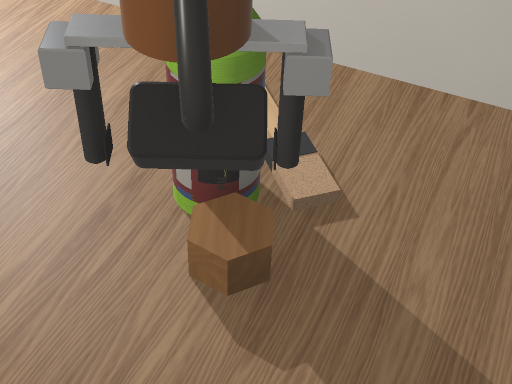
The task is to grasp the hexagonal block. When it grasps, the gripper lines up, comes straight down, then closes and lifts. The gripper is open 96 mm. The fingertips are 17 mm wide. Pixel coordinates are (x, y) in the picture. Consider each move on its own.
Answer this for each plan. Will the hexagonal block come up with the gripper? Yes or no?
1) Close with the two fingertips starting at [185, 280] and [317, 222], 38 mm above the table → No
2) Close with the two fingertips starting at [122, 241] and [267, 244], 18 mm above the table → No
